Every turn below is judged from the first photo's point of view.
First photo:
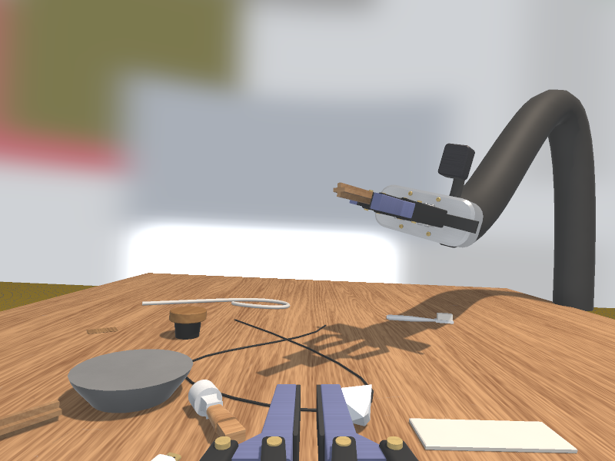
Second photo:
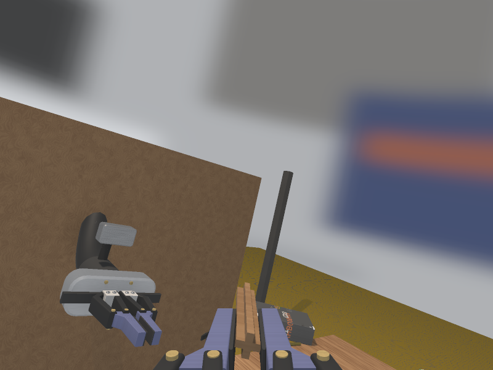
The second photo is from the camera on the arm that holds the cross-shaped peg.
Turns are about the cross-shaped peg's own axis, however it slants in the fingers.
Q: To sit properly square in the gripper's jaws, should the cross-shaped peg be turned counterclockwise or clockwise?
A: Clockwise

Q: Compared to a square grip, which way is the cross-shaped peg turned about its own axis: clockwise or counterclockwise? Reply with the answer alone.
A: Counterclockwise

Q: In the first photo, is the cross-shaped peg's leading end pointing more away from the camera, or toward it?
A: Toward
